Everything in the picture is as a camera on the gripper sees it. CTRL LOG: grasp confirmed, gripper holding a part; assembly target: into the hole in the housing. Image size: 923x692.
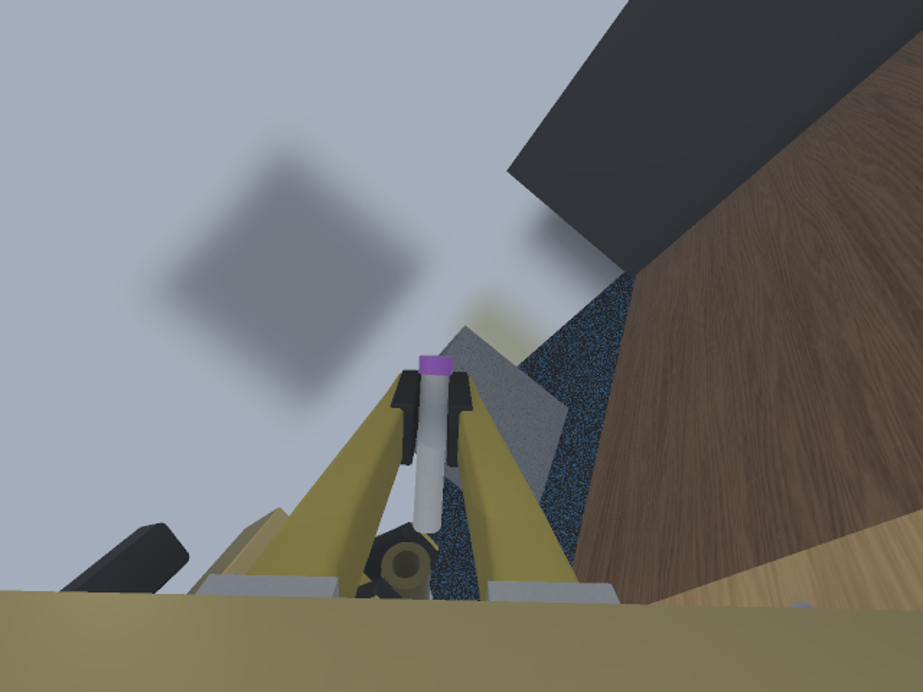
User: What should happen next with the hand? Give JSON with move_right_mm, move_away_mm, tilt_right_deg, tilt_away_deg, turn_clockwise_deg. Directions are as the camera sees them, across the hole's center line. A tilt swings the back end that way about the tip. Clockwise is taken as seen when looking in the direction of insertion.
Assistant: {"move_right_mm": -7.5, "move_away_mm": -4.3, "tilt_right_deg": -3, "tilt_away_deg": -34, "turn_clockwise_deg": 0}
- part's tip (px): (426, 528)
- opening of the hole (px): (406, 563)
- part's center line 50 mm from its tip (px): (434, 389)
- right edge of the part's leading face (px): (439, 528)
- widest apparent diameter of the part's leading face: 25 px
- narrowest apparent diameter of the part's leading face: 10 px
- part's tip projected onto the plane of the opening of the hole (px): (426, 552)
